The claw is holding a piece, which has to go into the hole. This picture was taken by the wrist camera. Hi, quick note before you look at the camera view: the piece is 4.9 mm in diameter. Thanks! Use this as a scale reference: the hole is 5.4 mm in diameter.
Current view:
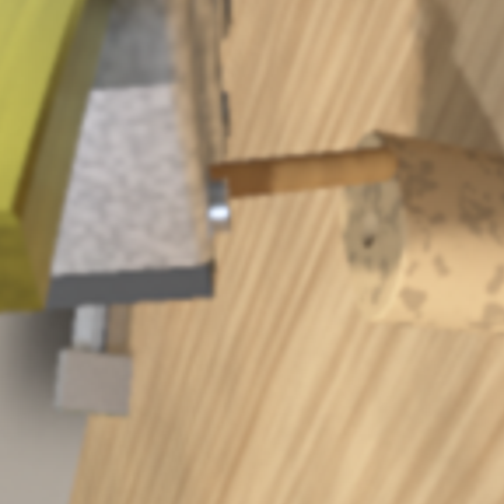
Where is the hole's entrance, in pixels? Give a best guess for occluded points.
(369, 229)

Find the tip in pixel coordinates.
(389, 163)

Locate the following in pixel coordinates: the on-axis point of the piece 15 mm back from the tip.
(295, 173)

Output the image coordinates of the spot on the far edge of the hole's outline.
(363, 227)

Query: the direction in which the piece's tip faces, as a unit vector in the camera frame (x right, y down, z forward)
[0.79, -0.08, 0.61]

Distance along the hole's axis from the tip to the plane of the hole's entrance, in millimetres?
1.7 mm

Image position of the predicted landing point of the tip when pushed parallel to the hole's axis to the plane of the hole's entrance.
(400, 165)

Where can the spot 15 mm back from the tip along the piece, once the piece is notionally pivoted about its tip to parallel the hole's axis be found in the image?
(284, 144)

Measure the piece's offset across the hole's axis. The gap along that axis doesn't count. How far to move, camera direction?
7.5 mm away from the camera.

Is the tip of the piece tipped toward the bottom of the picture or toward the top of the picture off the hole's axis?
Up

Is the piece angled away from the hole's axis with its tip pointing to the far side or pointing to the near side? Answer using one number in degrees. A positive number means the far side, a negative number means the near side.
16

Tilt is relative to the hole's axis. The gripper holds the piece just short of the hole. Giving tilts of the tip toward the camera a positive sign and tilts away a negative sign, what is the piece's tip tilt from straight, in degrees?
-16°
